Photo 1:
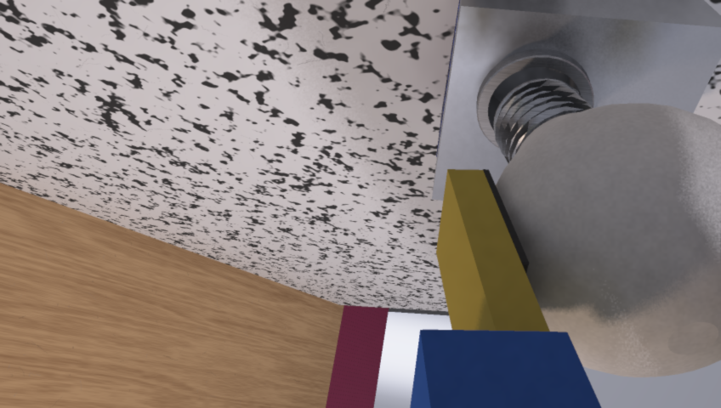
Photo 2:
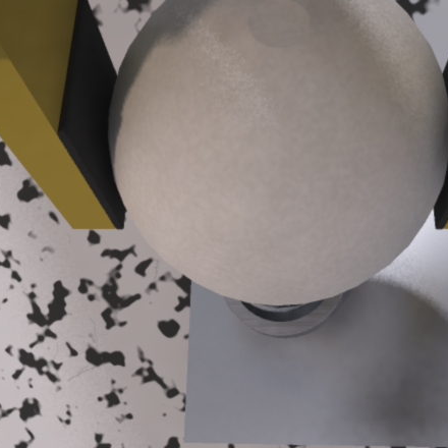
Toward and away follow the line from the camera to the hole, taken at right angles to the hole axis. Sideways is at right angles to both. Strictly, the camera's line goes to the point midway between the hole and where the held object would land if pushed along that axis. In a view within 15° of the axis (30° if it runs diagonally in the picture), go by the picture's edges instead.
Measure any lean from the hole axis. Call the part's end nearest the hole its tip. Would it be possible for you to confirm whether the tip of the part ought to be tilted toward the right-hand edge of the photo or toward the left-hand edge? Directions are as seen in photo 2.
It ought to be tilted toward the right-hand edge.

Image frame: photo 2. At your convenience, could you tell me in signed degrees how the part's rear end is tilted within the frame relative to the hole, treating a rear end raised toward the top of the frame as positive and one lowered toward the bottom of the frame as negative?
+5°
